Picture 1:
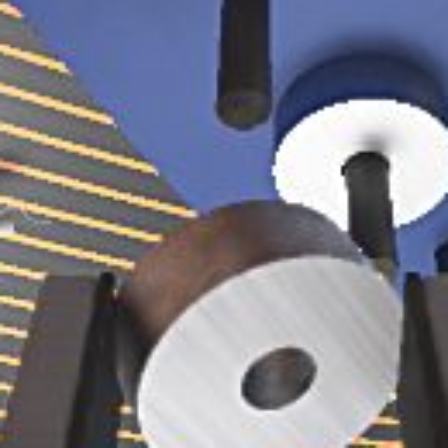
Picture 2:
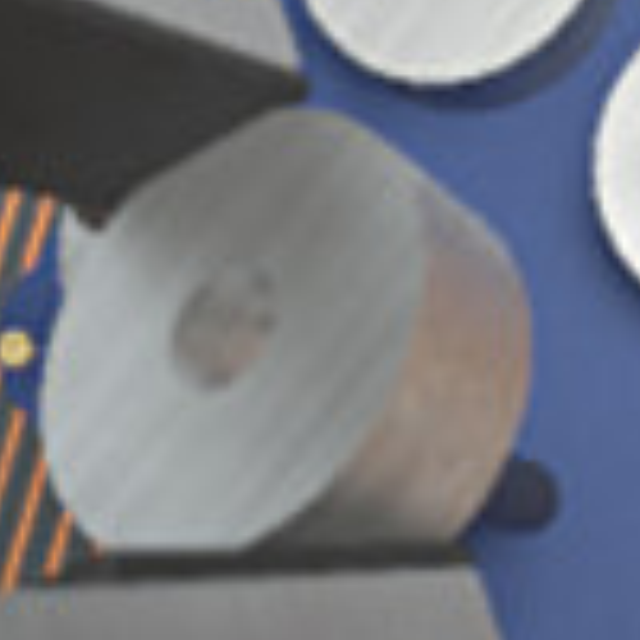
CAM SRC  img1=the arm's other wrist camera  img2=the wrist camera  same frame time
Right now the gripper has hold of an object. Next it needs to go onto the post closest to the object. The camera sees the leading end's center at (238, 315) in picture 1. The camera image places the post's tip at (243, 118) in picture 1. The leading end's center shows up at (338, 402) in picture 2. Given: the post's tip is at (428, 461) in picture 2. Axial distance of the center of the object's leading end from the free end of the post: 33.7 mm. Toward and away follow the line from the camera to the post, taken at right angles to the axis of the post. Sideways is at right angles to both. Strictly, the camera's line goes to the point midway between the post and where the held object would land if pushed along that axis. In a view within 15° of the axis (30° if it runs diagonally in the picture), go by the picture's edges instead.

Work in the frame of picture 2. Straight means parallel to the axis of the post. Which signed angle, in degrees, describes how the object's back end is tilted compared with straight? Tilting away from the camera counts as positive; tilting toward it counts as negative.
+25°
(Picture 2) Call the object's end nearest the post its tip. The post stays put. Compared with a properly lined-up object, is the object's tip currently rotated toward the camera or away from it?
The tip is rotated 25° toward the camera.
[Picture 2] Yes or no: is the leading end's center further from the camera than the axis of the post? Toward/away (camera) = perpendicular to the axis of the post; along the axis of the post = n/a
No
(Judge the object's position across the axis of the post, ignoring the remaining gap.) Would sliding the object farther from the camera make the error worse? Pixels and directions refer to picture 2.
No
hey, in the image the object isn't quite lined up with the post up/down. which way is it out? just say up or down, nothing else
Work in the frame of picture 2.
up
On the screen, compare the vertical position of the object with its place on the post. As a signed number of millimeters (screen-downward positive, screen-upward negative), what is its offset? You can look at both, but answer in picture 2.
-1.6 mm
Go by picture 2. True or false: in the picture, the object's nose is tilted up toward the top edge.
False
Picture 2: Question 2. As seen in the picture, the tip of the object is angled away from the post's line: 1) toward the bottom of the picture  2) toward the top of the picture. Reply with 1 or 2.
1
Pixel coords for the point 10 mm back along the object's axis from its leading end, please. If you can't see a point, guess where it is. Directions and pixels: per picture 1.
(268, 363)
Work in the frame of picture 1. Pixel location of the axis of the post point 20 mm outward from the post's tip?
(240, 220)
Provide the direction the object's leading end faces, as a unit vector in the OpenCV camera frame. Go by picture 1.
[-0.35, -0.29, 0.89]
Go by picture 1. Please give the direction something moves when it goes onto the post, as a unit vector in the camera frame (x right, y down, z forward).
[0.02, -0.53, 0.85]
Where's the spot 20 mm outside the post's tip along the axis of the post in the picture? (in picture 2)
(361, 435)
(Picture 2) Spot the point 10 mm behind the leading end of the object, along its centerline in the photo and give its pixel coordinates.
(251, 347)
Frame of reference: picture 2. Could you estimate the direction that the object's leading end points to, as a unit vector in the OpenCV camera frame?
[0.58, 0.33, 0.75]
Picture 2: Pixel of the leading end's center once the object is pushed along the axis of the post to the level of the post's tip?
(455, 452)
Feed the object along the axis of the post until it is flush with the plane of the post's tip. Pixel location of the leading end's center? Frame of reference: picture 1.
(242, 131)
